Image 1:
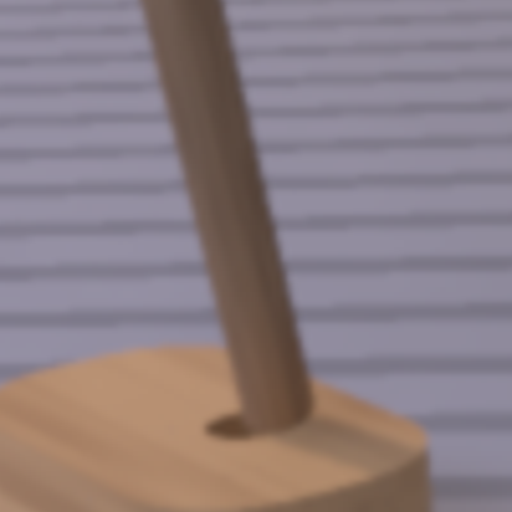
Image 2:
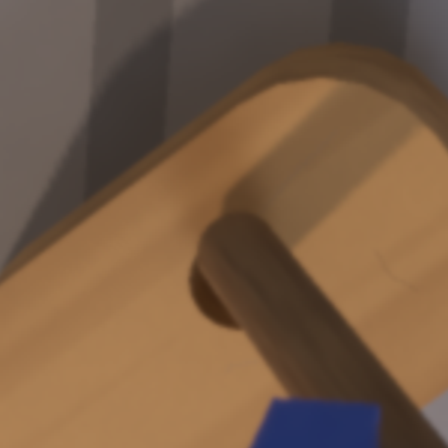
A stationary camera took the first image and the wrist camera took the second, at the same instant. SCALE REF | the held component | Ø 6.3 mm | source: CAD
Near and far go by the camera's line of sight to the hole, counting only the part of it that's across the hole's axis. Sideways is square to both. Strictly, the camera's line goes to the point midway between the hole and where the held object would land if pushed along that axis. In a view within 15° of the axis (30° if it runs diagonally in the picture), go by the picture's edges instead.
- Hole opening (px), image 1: (248, 425)
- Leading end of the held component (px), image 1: (279, 411)
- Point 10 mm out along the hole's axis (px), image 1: (237, 311)
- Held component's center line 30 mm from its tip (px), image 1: (207, 110)
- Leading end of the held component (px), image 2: (236, 250)
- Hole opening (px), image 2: (237, 282)
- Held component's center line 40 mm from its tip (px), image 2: (372, 430)
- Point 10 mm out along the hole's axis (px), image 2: (221, 315)
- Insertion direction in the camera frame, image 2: [0.00, -0.32, 0.95]
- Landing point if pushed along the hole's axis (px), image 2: (238, 247)
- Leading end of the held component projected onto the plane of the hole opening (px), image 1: (280, 424)

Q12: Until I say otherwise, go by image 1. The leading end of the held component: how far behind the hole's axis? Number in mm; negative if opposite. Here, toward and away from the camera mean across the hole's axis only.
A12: -0.5

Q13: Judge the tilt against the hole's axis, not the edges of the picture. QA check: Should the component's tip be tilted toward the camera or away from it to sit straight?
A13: The tip should be tilted 18° toward the camera.

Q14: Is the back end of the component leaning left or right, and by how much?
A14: Left, 7°

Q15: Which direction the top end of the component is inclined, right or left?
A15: It is inclined to the left.
